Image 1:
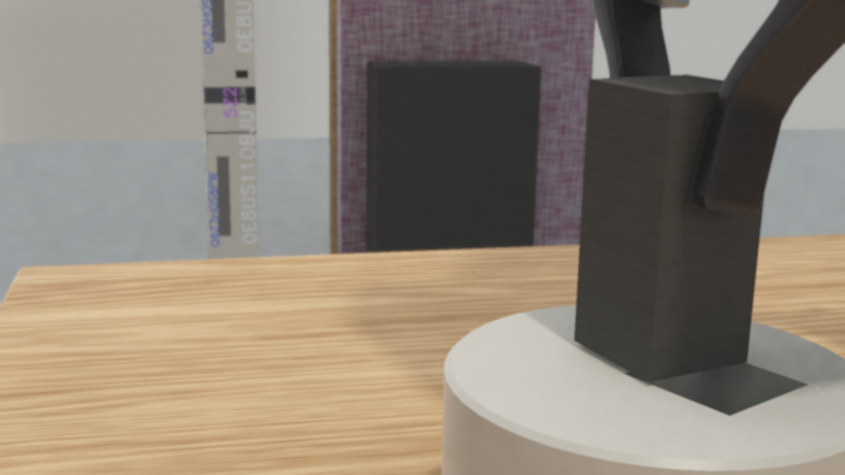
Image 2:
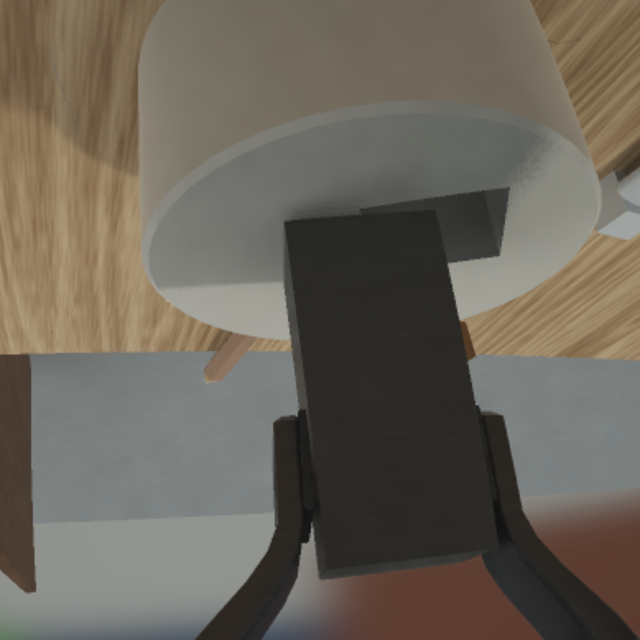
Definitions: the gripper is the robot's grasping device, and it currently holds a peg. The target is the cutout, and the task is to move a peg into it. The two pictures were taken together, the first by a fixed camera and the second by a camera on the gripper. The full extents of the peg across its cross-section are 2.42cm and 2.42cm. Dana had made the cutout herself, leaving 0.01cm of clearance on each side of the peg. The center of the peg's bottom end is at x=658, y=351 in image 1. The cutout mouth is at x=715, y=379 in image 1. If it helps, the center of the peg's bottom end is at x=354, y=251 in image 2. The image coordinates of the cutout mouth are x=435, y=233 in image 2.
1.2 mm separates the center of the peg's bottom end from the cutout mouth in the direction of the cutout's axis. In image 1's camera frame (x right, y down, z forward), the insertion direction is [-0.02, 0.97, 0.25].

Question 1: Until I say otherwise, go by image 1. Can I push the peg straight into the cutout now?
No. Twist the peg 11 deg counterclockwise, as seen from its rear end. Move the peg 0.0112 m right and 0.0091 m toward the camera. Then push it straight in.
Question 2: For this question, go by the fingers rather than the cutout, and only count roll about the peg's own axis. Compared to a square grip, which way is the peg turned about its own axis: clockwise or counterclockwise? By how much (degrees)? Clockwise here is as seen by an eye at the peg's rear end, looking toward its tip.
Counterclockwise, 2 deg
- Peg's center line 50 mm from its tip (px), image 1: x=678, y=102
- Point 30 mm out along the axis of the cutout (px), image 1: x=729, y=226
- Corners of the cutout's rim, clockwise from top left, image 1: x=623, y=373, x=703, y=347, x=808, y=384, x=729, y=416
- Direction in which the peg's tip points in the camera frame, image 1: [-0.02, 0.97, 0.26]
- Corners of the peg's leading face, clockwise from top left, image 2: x=284, y=220, x=435, y=209, x=412, y=276, x=284, y=287
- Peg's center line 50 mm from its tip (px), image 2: x=398, y=543
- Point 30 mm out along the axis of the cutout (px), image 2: x=467, y=399
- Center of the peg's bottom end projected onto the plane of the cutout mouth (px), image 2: x=353, y=245
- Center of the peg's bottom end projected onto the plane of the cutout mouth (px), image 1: x=658, y=356
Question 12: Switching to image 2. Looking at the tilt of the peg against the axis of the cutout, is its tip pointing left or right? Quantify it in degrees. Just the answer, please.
0 deg
